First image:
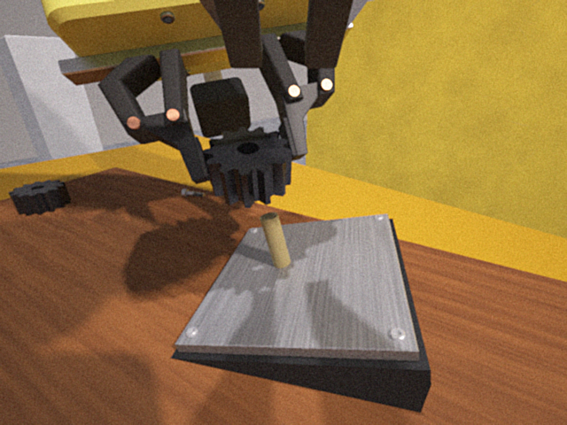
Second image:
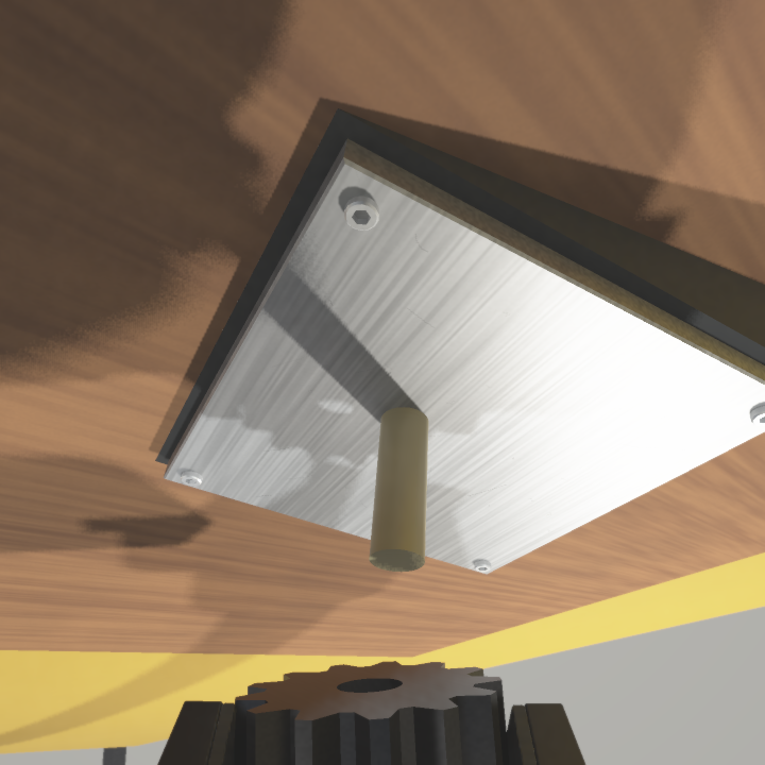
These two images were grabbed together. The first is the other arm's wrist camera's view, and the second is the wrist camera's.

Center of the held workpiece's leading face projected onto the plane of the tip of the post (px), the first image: (262, 216)
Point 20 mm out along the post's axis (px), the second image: (389, 692)
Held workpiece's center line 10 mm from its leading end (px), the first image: (249, 162)
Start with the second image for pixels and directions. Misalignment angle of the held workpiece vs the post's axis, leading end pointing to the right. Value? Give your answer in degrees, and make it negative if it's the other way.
-7
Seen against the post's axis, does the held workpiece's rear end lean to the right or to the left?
Right
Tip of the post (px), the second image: (396, 560)
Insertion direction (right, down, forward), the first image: [0.23, 0.89, 0.40]
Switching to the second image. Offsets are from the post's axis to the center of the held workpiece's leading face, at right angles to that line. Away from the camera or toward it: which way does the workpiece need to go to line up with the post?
away
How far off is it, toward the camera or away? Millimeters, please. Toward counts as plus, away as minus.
+2 mm
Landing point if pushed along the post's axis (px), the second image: (379, 555)
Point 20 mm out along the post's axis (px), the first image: (257, 178)
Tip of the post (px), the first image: (268, 216)
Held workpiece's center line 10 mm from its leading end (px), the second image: (372, 763)
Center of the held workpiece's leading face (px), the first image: (251, 180)
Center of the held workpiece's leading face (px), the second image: (369, 685)
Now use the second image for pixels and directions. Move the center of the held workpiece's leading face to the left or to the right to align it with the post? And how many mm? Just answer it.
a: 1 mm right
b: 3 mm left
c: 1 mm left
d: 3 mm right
d
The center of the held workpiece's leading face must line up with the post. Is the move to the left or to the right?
Right
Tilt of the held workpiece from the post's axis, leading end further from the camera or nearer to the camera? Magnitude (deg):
Nearer, 24°
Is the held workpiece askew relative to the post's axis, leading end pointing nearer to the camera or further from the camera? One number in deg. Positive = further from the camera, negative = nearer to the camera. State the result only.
-24
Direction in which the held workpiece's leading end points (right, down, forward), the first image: [0.00, 0.70, 0.71]
